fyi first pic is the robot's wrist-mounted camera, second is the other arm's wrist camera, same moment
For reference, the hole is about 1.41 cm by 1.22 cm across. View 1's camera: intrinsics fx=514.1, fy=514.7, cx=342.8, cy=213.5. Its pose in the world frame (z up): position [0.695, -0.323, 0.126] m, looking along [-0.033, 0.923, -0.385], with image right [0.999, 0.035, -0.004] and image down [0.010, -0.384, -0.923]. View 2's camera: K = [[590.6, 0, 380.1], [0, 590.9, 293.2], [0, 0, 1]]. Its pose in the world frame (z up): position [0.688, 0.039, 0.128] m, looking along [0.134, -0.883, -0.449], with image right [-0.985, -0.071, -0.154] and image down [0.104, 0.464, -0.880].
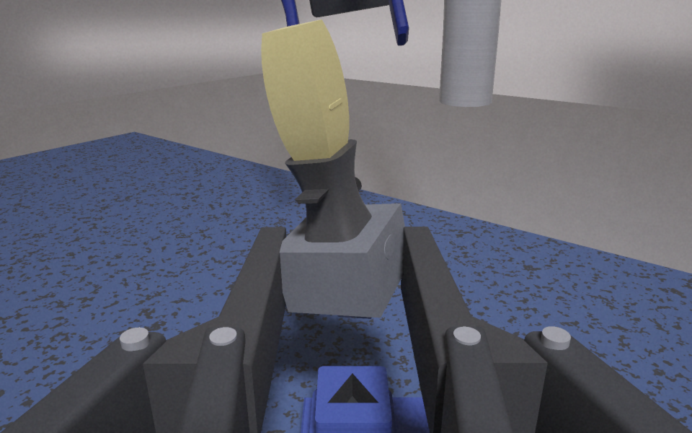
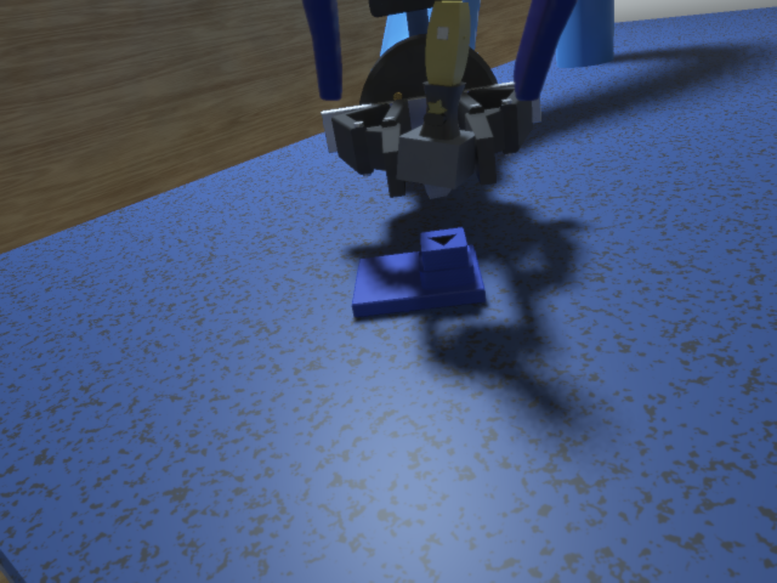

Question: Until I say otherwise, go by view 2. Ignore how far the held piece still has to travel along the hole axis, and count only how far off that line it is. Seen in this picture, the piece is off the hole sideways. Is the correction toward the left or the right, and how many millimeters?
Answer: Toward the right, 1.4 mm
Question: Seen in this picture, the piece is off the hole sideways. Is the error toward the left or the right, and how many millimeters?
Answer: Toward the left, 1.4 mm
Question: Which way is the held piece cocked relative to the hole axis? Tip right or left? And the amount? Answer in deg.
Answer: 11.5° left
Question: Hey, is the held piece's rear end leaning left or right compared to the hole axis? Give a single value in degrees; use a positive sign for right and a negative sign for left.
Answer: 11.5
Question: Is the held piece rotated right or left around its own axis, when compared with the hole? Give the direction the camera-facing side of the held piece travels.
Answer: left
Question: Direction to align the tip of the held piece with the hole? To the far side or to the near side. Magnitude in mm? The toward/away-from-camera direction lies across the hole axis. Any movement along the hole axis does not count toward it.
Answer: 5.5 mm to the far side
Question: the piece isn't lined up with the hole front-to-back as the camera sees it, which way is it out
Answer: forward, toward the camera
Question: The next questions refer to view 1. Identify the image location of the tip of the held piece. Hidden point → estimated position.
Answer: [358, 312]
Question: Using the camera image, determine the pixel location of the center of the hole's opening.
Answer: [352, 392]
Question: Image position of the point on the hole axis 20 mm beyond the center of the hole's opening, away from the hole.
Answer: [353, 332]
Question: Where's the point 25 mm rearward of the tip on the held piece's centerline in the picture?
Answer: [339, 229]
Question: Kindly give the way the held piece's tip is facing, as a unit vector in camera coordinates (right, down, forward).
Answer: [0.20, 0.90, 0.38]
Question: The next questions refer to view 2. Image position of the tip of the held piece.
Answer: [434, 195]
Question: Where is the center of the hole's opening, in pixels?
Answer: [442, 239]
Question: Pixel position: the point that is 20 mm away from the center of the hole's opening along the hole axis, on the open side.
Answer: [437, 197]
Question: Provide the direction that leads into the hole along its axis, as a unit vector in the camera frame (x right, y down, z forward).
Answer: [0.15, 0.88, 0.45]
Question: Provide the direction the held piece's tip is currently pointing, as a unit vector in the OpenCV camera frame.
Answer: [-0.05, 0.89, 0.46]
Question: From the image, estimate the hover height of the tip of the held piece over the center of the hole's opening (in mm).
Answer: 22.7
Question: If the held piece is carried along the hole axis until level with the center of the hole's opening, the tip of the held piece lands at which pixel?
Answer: [440, 244]
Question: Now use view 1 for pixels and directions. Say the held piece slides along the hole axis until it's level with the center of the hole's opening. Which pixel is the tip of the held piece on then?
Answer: [357, 378]
